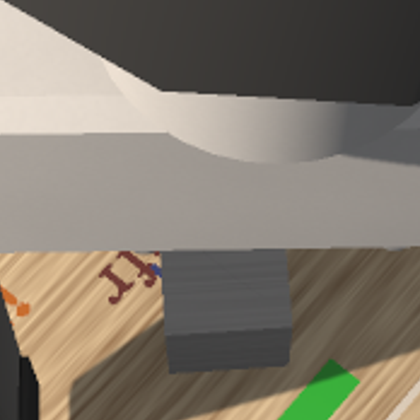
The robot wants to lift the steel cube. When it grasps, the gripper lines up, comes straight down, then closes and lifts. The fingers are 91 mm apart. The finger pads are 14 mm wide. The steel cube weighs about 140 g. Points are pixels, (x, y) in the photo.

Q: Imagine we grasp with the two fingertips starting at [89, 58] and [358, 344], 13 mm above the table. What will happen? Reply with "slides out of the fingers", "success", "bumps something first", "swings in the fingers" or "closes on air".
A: slides out of the fingers
